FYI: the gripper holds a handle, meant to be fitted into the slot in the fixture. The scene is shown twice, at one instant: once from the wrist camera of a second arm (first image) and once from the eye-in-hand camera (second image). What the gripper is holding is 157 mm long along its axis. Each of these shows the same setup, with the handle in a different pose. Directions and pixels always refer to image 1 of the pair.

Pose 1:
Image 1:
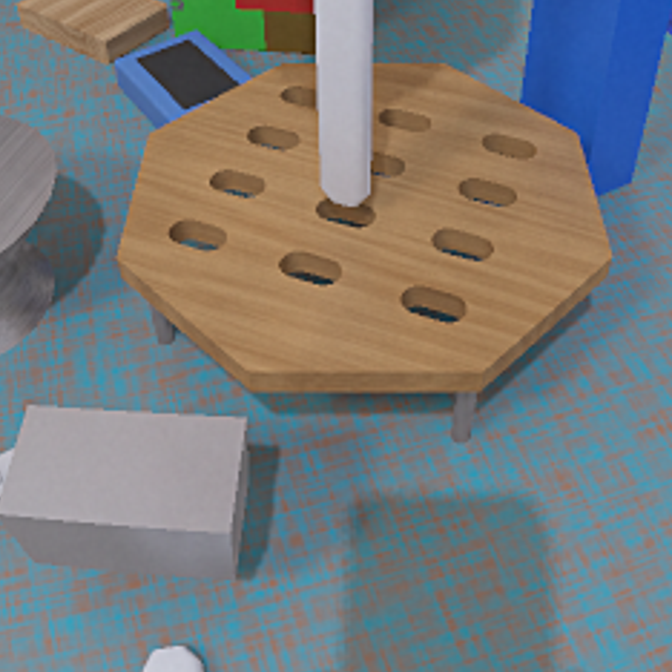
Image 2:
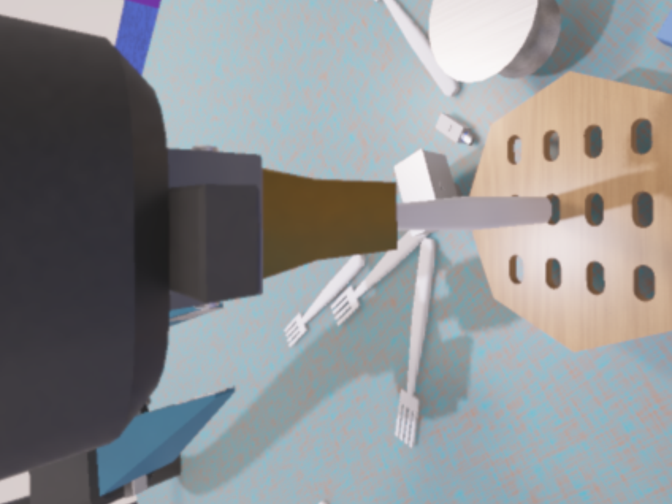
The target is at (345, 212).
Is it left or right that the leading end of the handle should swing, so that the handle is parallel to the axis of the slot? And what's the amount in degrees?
0 degrees
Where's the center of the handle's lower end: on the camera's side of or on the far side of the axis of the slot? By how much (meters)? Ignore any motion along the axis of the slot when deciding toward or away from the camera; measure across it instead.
0.0000 m
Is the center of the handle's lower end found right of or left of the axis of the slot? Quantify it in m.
0.0000 m
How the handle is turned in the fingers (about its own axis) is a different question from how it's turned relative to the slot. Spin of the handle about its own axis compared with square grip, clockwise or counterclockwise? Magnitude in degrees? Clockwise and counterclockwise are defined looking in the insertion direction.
0 degrees
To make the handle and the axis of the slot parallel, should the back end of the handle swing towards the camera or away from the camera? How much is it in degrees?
0 degrees
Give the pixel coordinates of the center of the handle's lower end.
(345, 200)
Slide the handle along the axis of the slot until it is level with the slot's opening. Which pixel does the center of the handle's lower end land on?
(345, 212)
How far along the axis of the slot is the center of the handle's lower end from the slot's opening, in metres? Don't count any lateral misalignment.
0.0041 m

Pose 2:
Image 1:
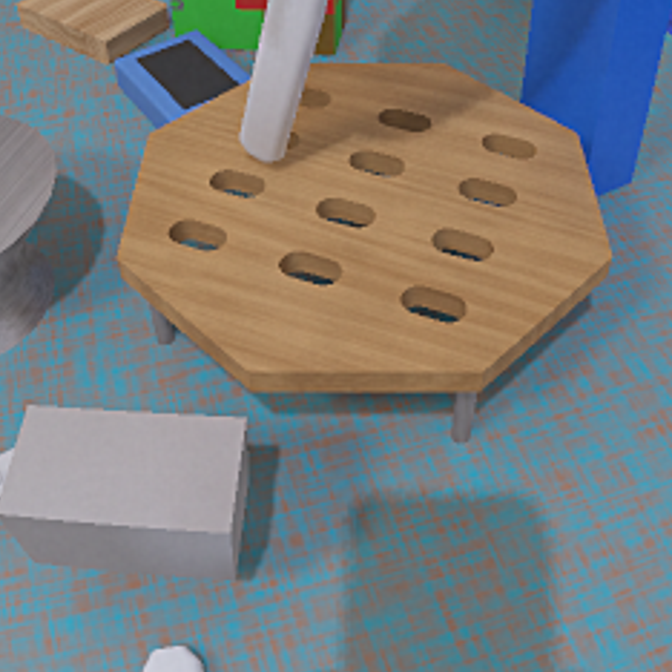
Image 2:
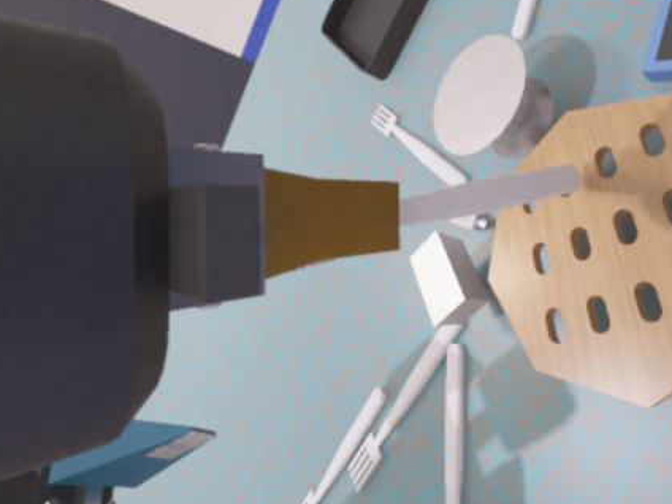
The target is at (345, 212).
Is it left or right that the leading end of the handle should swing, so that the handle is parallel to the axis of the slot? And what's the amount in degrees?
11 degrees right
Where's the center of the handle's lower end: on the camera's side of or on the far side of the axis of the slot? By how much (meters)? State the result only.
0.0207 m to the far side
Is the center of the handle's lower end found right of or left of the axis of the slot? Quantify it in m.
0.0213 m left
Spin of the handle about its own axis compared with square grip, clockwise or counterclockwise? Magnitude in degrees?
21 degrees counterclockwise
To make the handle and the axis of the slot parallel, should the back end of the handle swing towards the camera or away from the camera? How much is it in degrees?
19 degrees away
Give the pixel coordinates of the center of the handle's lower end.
(260, 153)
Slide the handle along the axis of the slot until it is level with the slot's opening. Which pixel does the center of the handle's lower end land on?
(261, 165)
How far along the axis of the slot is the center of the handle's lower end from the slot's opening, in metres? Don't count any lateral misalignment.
0.0043 m
